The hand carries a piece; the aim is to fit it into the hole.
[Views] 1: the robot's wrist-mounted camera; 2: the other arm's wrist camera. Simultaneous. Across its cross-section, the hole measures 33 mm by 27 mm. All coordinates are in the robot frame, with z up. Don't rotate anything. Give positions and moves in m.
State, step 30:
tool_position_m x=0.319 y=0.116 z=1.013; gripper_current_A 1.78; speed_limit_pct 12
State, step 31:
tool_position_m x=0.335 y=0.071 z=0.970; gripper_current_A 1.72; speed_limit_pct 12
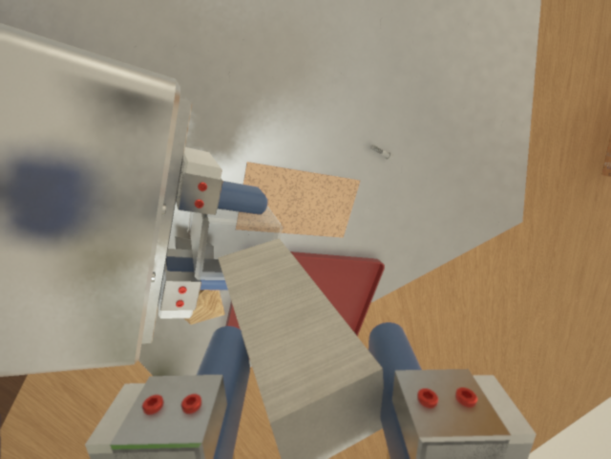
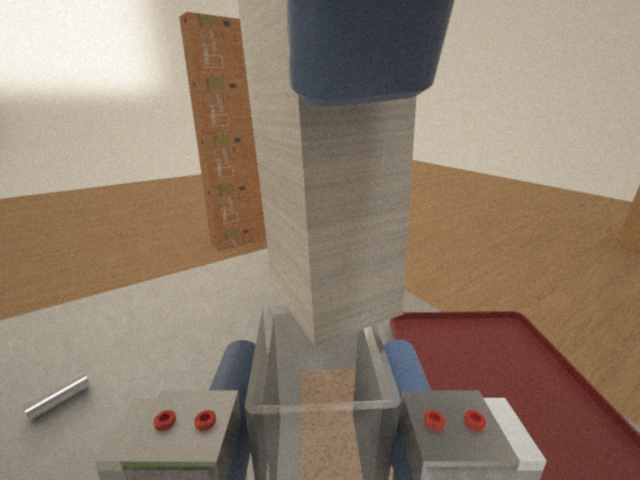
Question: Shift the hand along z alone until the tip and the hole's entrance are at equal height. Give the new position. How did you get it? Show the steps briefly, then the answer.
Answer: Now at x=0.335 y=0.071 z=0.970
Move by x=0.000 y=0.000 z=-0.011
x: 0.335 + 0.000 = 0.335
y: 0.071 + 0.000 = 0.071
z: 0.970 - 0.011 = 0.959
So: x=0.335 y=0.071 z=0.959
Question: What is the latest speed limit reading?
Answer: 12%
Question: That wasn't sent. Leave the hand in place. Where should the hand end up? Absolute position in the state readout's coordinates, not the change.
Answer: x=0.335 y=0.071 z=0.970
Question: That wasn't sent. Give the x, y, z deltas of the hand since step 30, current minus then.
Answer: x=0.016 y=-0.045 z=-0.043
